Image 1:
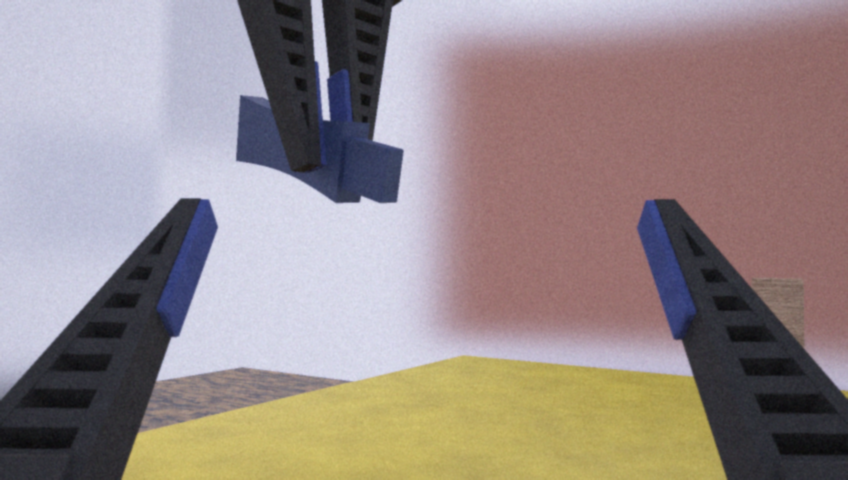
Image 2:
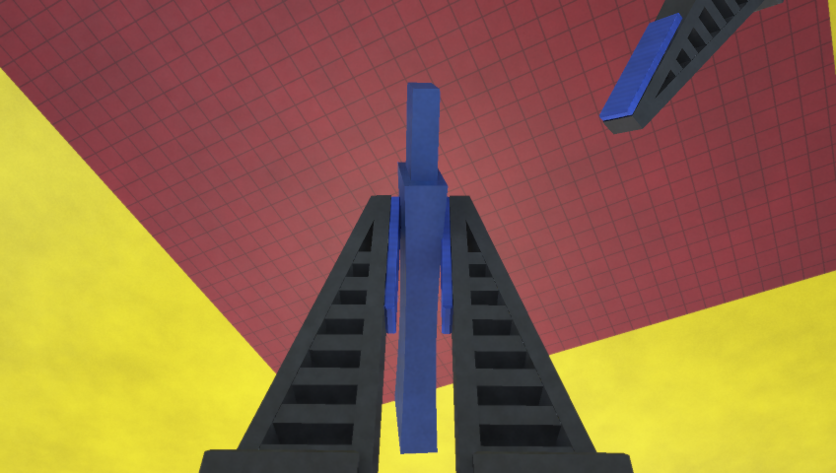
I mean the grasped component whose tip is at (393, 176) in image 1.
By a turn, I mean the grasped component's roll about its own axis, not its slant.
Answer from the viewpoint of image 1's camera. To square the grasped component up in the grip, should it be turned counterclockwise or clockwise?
clockwise
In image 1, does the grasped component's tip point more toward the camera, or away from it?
toward
